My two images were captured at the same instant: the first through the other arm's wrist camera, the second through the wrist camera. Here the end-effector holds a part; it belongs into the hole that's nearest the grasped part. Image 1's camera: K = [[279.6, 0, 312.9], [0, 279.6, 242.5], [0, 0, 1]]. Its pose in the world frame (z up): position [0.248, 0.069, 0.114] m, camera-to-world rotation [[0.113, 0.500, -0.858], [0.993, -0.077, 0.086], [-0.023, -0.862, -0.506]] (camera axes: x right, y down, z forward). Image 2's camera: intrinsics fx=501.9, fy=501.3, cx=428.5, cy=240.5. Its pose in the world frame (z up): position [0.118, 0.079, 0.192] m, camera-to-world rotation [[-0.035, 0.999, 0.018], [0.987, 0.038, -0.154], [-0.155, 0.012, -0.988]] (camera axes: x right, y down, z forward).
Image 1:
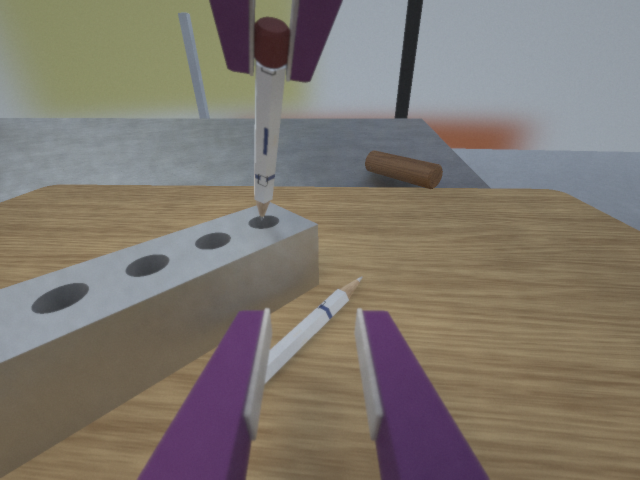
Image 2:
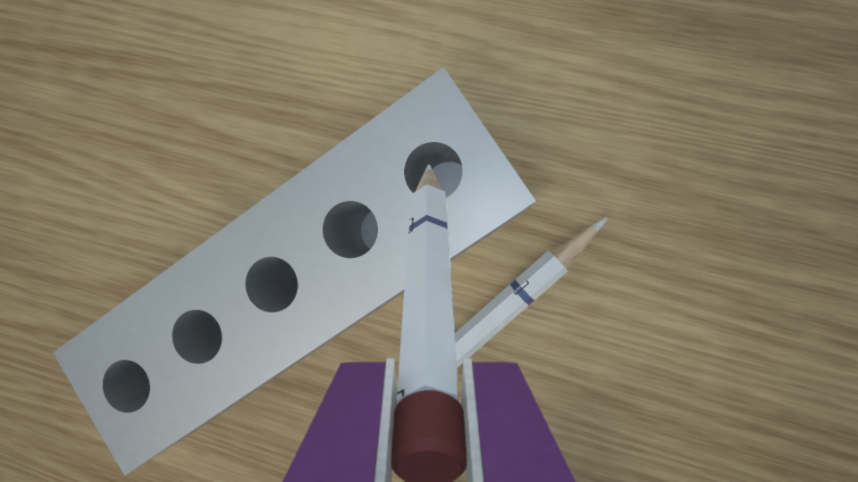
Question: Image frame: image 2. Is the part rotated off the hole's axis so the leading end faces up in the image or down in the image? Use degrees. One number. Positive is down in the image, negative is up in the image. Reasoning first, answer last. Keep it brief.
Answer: Leading end at (428, 166)
50 mm back along its center line: (428, 260)
If it were straight, that would be at (390, 132)
The difference has a component of 125.6 px down in the image
At about 4.83 px/mm, that's 125.6 / 4.83 = 26.0 mm
Its rear end leans asin(26.0 / 50) = 31° that way, so its leading end points up in the image
So: -31
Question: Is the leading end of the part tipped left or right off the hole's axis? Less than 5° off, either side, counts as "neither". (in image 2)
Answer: Left
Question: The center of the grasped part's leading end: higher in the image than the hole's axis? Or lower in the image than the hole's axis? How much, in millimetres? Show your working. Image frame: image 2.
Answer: Leading end at (428, 166), hole at (433, 171)
Gap along the axis ≈ 0.4 mm
Pushed straight in, it lands at (429, 166)
Its miss has a component of 4.9 px up in the image
Scale that way ≈ 3.35 px/mm
Offset = 4.9 / 3.35 = 1.5 mm
So: 1.5 mm higher
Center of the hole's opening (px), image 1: (263, 221)
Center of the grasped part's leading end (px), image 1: (261, 220)
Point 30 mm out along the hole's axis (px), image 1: (257, 170)
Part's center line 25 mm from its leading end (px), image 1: (263, 192)
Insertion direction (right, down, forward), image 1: [0.02, 0.86, 0.51]
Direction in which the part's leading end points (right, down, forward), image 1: [-0.19, 0.48, 0.86]
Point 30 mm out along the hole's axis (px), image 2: (414, 155)
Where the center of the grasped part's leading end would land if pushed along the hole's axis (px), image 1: (261, 220)
